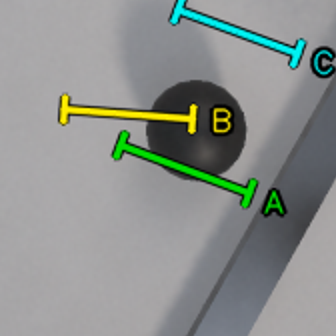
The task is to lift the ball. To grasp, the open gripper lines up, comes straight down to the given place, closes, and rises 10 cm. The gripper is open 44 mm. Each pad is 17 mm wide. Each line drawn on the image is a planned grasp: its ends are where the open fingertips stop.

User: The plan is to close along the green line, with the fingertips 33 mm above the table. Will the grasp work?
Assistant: No.
